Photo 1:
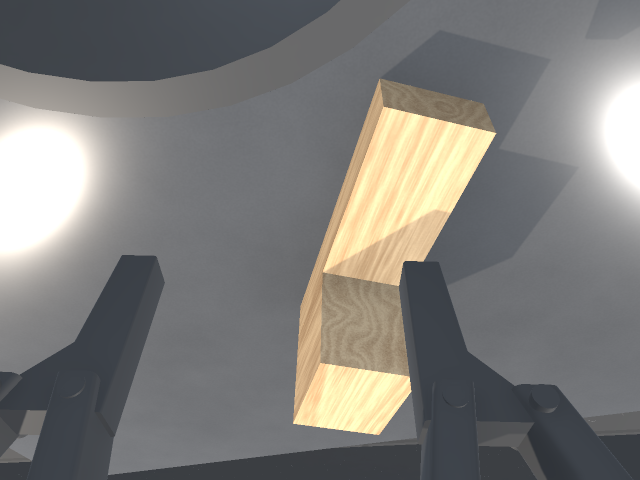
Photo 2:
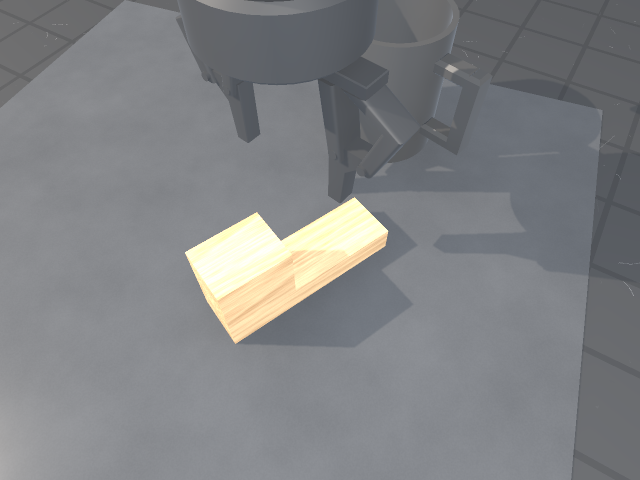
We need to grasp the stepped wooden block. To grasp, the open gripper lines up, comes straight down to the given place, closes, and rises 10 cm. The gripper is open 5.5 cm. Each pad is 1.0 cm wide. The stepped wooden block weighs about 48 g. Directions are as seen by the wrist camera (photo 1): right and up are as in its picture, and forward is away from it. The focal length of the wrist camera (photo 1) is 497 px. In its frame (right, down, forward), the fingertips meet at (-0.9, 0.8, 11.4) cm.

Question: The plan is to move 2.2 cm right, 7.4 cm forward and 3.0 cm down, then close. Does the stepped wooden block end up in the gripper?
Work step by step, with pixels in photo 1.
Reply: Open fingertips: (280, 337) and (426, 340)
Their height above the table: 1.4 cm
Way in: clear.
The fingers overlap it by 3.4 cm from their tips.
Width at the pads: 3.0 cm
Once gripped, the pads press on it about 5° from head-on.
Weight: about 48 g
Center of mass: (364, 294), 3.3 cm horizontally from the middle of where it's gripped
The pads can hold that.
Answer: Yes

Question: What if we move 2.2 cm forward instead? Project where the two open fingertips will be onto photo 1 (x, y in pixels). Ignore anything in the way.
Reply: (186, 265) and (387, 269)
